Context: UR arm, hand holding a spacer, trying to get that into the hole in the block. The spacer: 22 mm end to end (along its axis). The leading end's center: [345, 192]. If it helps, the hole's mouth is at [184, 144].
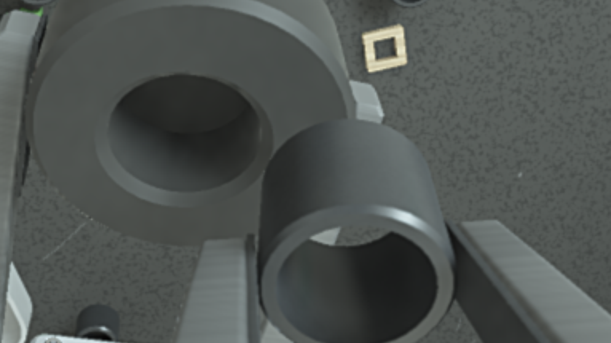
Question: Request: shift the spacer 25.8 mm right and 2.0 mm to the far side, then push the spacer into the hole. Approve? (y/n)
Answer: No. That move goes the wrong way. Tilt the spacer's back end 4.7 degrees right and 9.9 degrees to the far side, pivoting on its leading end. Move the spacer 25.8 mm left and 2.0 mm to the far side. Then guide it straight in.
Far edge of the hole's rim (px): [194, 199]
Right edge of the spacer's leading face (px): [431, 189]
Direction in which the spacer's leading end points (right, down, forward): [0.04, -0.51, 0.86]
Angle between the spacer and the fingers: 17.3 degrees
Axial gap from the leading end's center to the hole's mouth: 17.2 mm
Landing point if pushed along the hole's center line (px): [331, 123]
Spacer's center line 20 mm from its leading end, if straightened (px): [366, 295]
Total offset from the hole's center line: 25.9 mm
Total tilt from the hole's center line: 11.0 degrees
